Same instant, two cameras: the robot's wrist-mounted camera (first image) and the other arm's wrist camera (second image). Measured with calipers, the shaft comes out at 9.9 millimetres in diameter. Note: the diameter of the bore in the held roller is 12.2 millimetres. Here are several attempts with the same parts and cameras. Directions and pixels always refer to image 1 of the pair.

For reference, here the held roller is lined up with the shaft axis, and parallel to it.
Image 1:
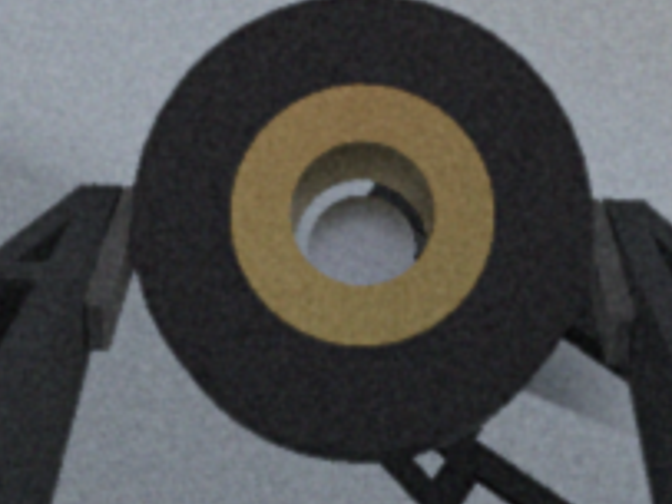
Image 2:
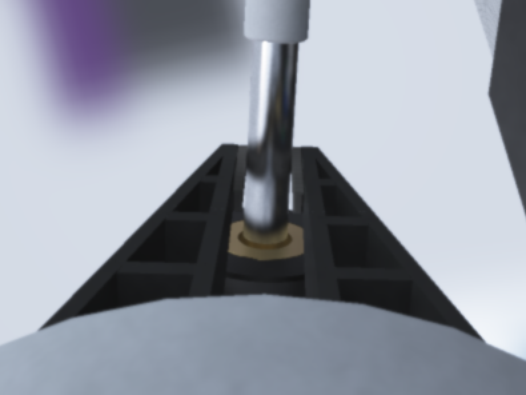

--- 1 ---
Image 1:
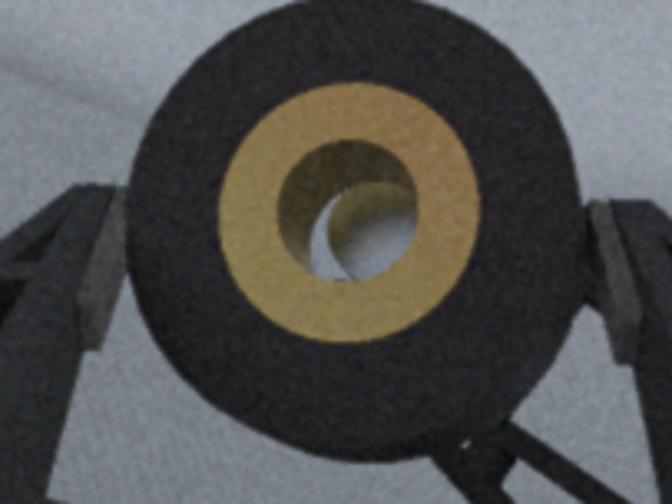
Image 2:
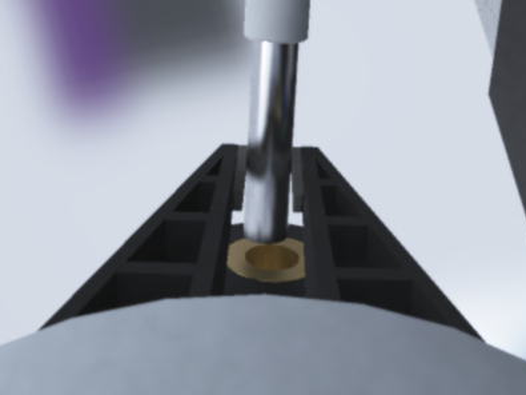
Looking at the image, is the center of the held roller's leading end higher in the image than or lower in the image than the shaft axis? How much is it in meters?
Lower, 0.0024 m

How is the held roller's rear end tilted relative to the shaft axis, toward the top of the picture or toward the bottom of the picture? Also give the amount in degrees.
Up, 1 degree

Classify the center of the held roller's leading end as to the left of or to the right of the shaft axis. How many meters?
Right, 0.0004 m
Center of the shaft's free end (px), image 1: x=377, y=229
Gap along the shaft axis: 0.0044 m

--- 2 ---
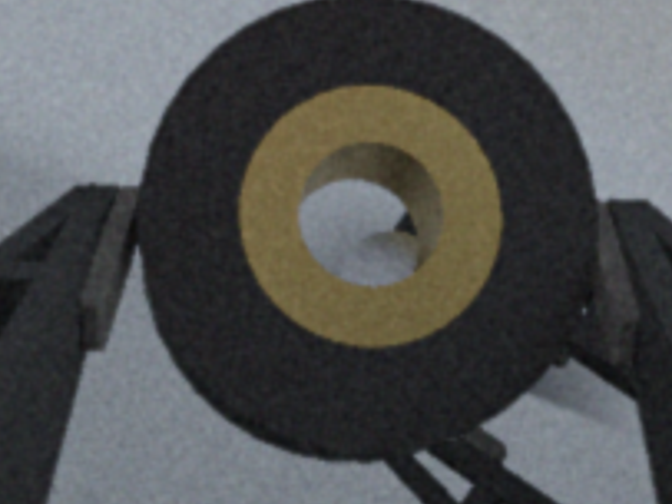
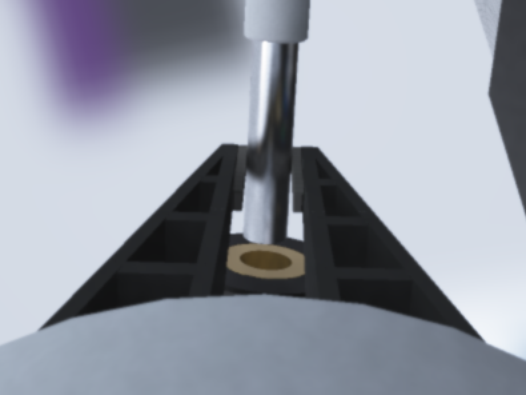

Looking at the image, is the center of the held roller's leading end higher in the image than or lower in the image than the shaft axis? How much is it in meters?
Higher, 0.0020 m

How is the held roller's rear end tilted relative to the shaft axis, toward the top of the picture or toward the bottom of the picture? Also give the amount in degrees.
0 degrees

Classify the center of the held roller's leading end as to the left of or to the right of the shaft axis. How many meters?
Left, 0.0038 m
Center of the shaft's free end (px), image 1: x=392, y=281
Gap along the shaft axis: 0.0080 m
